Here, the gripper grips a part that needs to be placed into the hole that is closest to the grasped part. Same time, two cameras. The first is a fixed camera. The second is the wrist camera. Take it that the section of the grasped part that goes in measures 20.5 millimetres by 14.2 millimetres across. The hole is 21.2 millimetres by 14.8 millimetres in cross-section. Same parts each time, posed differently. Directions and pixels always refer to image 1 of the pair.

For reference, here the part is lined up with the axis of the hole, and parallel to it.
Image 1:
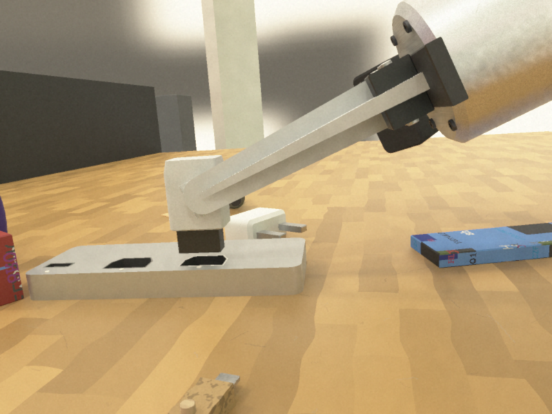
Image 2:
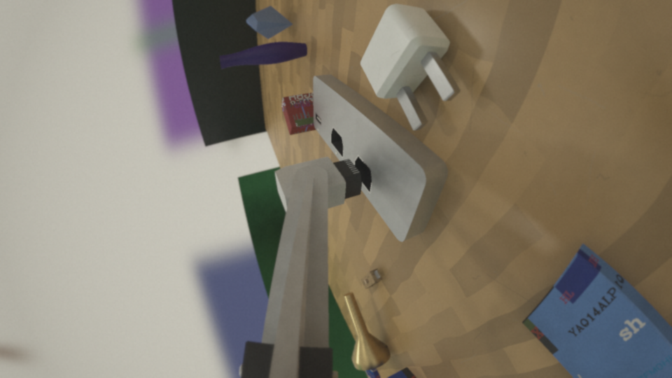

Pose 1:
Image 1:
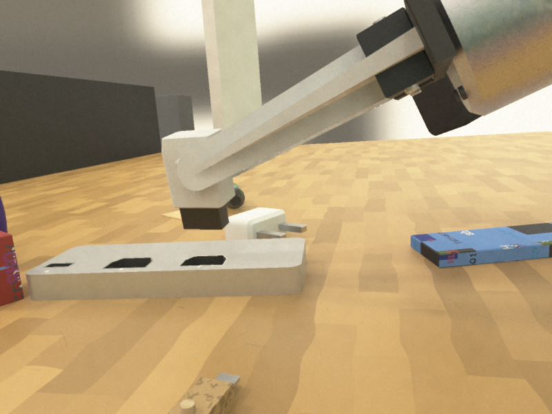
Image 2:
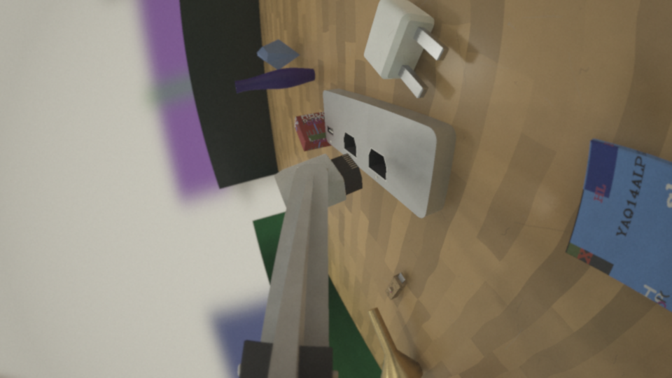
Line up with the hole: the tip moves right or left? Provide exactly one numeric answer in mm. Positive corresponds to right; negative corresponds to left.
-3.9
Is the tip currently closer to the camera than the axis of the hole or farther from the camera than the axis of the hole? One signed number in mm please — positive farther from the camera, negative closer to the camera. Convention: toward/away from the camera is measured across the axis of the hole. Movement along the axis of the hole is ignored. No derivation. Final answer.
0.7
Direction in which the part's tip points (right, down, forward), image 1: [0.12, 0.93, 0.34]
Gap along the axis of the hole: 18.1 mm
